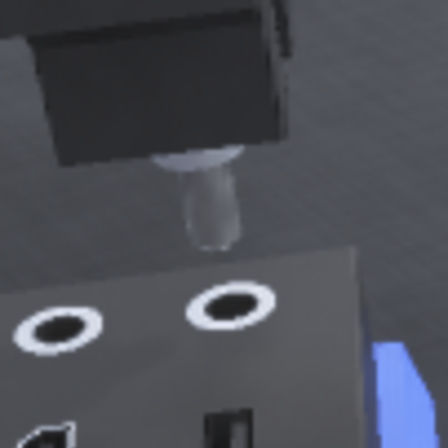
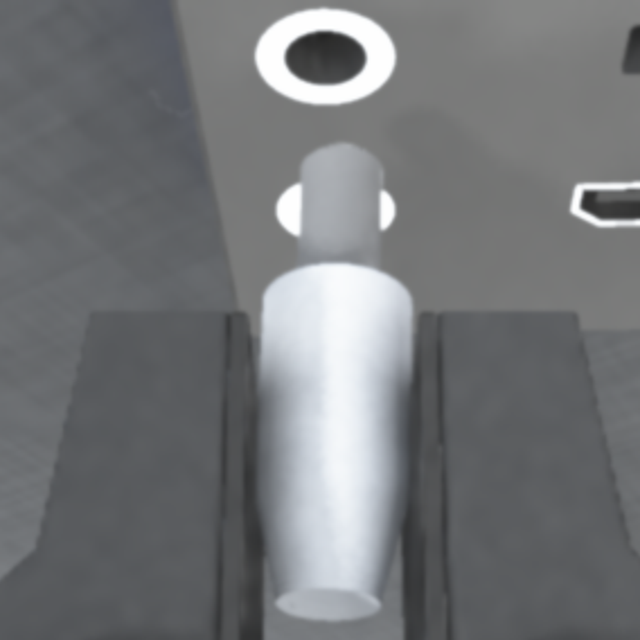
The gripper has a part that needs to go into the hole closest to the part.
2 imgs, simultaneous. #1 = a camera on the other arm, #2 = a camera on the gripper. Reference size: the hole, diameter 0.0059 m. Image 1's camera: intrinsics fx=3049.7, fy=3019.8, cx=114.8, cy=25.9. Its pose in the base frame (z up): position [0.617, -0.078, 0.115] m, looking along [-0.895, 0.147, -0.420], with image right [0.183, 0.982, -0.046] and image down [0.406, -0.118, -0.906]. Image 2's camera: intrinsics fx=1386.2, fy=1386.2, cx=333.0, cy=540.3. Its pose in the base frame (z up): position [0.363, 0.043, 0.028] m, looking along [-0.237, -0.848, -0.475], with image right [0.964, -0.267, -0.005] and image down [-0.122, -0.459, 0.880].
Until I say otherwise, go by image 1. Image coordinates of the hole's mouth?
(231, 306)
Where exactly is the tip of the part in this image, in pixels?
(217, 242)
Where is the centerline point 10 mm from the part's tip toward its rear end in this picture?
(201, 158)
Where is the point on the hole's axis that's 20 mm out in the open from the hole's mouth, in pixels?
(198, 141)
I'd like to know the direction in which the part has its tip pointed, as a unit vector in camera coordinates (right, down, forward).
[0.18, 0.91, 0.38]
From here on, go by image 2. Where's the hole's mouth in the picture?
(325, 58)
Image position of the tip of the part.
(342, 161)
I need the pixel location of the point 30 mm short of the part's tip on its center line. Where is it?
(329, 583)
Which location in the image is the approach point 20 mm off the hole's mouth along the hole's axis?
(324, 311)
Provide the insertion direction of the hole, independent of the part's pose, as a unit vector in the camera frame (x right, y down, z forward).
[0.00, -0.94, 0.35]
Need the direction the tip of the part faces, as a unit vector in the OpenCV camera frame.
[0.03, -0.94, 0.35]
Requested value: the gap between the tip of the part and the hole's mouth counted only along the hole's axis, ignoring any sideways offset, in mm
8.5 mm
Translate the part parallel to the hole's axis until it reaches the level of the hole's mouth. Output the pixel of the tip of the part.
(341, 58)
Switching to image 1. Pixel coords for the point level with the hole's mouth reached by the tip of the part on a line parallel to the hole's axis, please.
(230, 312)
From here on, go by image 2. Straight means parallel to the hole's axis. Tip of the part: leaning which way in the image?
Right
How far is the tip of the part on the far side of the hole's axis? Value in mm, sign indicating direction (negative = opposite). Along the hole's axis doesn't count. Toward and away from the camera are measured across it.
0.0
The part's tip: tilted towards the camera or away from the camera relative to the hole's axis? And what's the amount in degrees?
0 degrees
